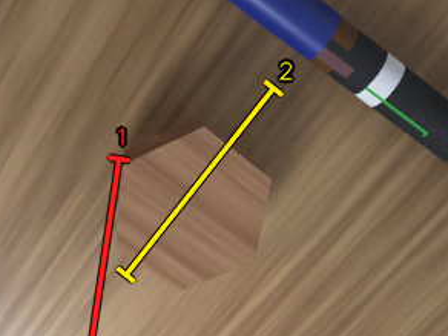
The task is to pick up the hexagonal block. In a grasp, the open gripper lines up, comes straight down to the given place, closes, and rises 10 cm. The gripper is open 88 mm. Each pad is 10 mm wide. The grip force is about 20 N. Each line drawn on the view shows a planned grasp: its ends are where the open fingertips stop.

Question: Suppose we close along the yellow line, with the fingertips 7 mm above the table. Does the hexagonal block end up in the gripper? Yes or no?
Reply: Yes
